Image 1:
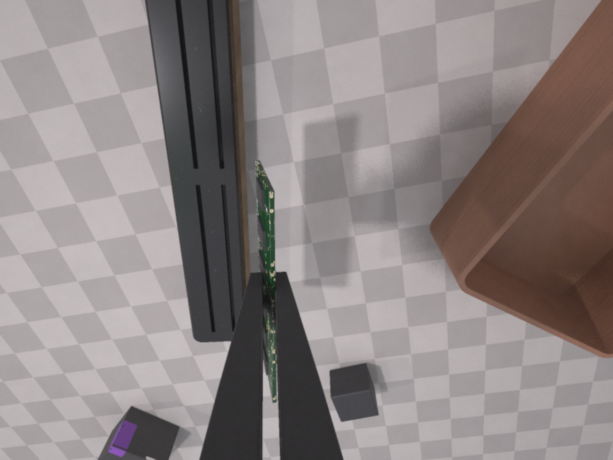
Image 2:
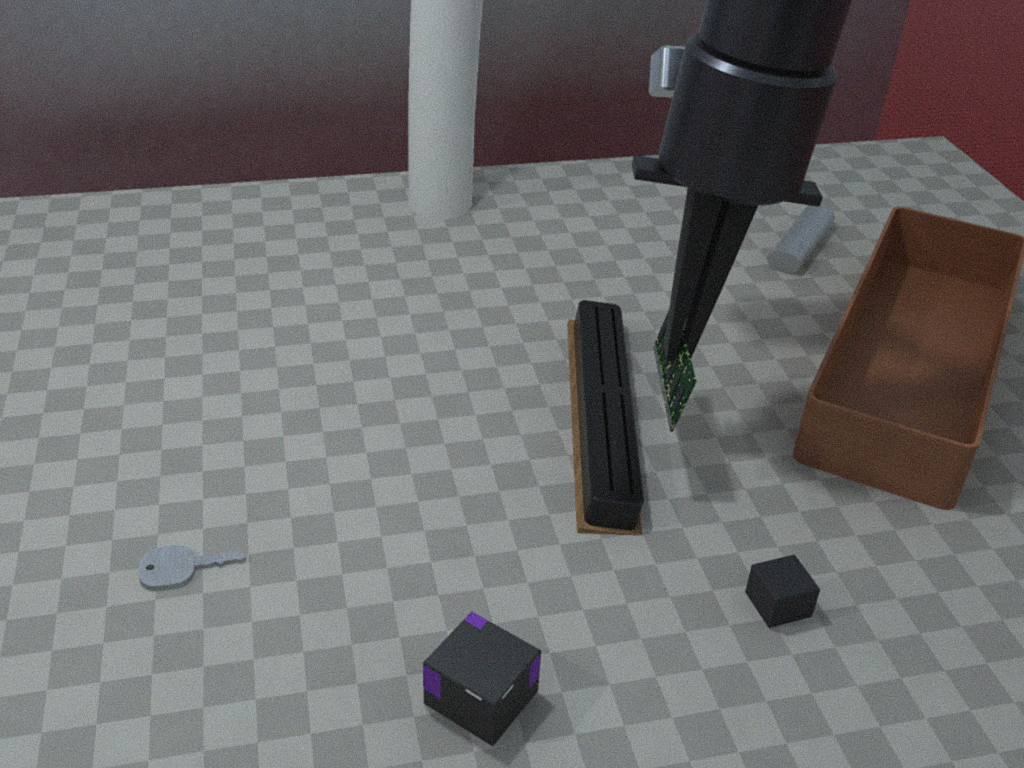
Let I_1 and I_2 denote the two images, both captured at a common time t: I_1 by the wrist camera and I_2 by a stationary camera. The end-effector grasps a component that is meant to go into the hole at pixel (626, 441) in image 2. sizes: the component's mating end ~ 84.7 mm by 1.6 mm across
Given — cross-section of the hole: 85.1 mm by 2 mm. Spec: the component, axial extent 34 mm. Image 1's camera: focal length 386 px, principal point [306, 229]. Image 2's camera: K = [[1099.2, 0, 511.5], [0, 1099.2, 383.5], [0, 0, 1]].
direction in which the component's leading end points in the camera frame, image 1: [-0.23, -0.42, 0.88]
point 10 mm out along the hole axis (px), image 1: [227, 278]
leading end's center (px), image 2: [662, 386]
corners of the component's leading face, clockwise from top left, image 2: [653, 348], [655, 348], [672, 430], [669, 429]
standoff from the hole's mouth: 26 mm
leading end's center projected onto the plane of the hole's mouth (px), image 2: [651, 422]
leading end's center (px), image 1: [260, 261]
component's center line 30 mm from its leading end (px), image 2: [682, 343]
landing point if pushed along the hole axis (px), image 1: [261, 230]
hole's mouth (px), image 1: [229, 266]

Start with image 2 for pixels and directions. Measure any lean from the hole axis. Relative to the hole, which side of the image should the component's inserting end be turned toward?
Right

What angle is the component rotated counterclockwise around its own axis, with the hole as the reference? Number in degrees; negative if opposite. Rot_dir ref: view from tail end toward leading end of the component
0
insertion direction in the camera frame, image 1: [-0.09, -0.48, 0.87]
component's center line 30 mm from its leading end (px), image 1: [271, 305]

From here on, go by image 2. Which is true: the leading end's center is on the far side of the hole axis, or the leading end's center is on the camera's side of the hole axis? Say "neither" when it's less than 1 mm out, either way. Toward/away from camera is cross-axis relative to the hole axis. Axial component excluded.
far side

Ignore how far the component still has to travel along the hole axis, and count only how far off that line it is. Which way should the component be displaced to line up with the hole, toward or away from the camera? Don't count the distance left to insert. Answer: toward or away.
toward
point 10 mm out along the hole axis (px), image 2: [630, 427]

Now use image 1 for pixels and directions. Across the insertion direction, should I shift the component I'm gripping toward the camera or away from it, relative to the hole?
I should shift it away from the camera.

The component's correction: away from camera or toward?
Away from the camera.

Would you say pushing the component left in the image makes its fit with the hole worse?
No

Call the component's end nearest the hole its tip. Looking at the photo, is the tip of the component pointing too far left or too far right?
It's pointing too far left.

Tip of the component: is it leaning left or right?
Left.
